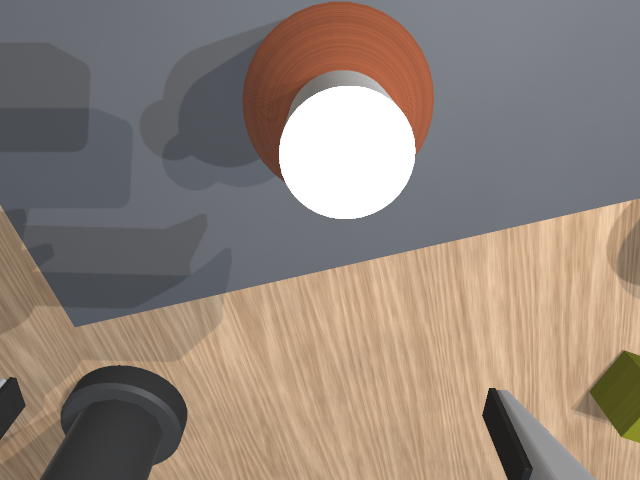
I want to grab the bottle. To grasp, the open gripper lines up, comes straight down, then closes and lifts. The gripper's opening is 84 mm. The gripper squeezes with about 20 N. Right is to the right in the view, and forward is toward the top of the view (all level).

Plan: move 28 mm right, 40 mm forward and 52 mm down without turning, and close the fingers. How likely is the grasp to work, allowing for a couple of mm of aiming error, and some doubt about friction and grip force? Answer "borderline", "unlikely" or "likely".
borderline

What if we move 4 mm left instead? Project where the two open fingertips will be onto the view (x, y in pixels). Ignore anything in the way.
[1, 391] and [464, 401]

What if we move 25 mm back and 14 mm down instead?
[87, 427] and [449, 434]

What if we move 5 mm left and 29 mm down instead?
[72, 301] and [425, 309]
